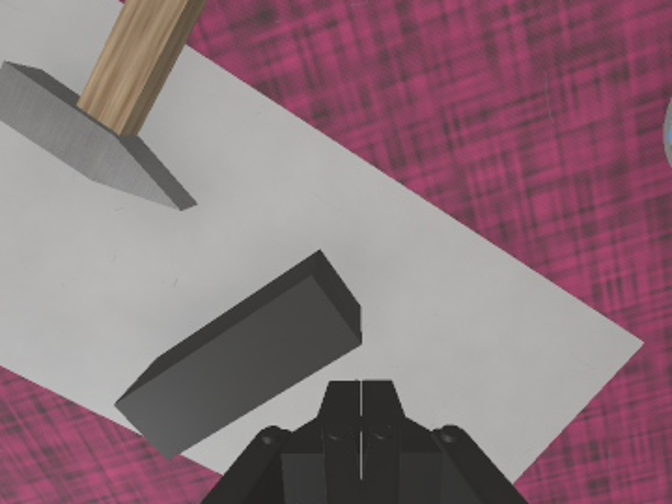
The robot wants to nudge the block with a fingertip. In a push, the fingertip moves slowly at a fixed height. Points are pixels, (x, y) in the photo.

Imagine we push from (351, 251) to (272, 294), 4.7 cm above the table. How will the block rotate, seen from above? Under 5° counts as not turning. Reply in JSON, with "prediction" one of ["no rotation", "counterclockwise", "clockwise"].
{"prediction": "counterclockwise"}
